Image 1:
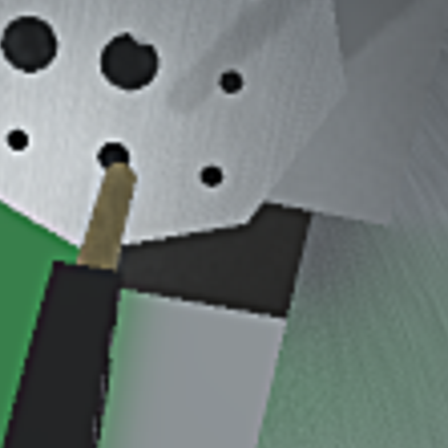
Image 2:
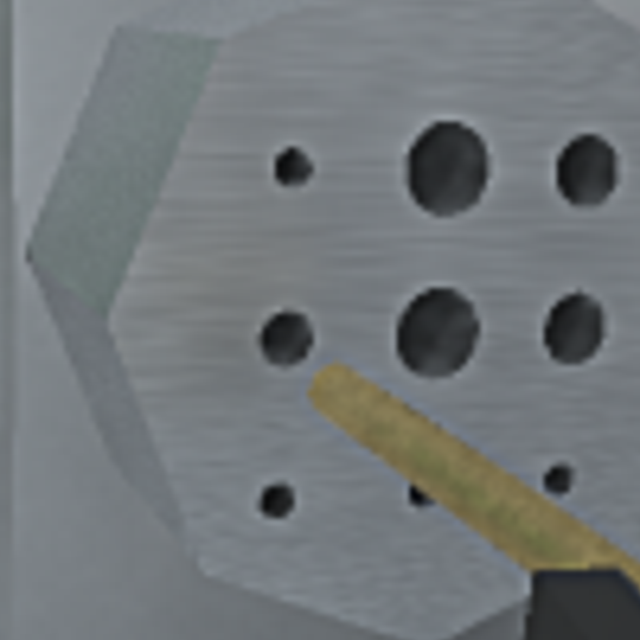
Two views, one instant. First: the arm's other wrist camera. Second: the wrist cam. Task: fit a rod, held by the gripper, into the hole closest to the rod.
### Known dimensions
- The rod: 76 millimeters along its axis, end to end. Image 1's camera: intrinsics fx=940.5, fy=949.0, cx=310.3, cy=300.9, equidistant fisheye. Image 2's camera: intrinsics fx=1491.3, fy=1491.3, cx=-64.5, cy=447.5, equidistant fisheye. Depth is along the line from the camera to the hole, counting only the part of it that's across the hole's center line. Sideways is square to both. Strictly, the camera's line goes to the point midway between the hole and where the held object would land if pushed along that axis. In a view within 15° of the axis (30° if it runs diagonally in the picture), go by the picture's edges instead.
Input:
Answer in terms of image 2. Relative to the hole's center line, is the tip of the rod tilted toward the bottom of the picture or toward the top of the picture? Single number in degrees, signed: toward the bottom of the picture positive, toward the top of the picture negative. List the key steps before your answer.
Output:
Tip at (334, 390)
50 mm back along its center line: (564, 554)
If it were straight, that would be at (546, 538)
The difference has a component of 17.7 px toward the bottom of the picture
At about 10.5 px/mm, that's 17.7 / 10.5 = 1.7 mm
Its back end leans asin(1.7 / 50) = 2° that way, so its tip points toward the top of the picture
Answer: -2
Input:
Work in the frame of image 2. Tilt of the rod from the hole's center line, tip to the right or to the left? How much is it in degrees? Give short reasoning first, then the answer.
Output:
Tip at (334, 390)
50 mm back along its center line: (564, 554)
If it were straight, that would be at (546, 538)
The difference has a component of 20.4 px to the right
At about 9.25 px/mm, that's 20.4 / 9.25 = 2.2 mm
Its back end leans asin(2.2 / 50) = 3° that way, so its tip points to the left
Answer: left, 3°
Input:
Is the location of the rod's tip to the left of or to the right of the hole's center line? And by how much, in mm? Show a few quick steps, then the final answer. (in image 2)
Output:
Tip at (334, 390), hole at (286, 339)
Gap along the axis ≈ 12.9 mm
Pushed straight in, it lands at (294, 363)
Its miss has a component of 9.5 px to the right
Scale that way ≈ 7.3 px/mm
Offset = 9.5 / 7.3 = 1.3 mm
Answer: right, 1.3 mm
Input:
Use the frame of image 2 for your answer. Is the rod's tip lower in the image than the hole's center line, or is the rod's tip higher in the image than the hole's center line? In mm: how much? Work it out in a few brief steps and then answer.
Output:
Tip at (334, 390), hole at (286, 339)
Gap along the axis ≈ 12.9 mm
Pushed straight in, it lands at (294, 363)
Its miss has a component of 24.3 px toward the bottom of the picture
Scale that way ≈ 7.71 px/mm
Offset = 24.3 / 7.71 = 3.2 mm
Answer: lower, 3.2 mm
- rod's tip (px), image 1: (120, 178)
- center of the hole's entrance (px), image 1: (113, 157)
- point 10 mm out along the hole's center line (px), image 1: (106, 175)
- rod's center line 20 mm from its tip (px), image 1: (109, 218)
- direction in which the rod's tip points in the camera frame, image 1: [-0.08, -0.47, 0.88]
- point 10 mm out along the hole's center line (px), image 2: (316, 358)
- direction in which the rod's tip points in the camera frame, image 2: [-0.19, -0.33, 0.93]
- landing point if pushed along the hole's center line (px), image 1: (128, 154)
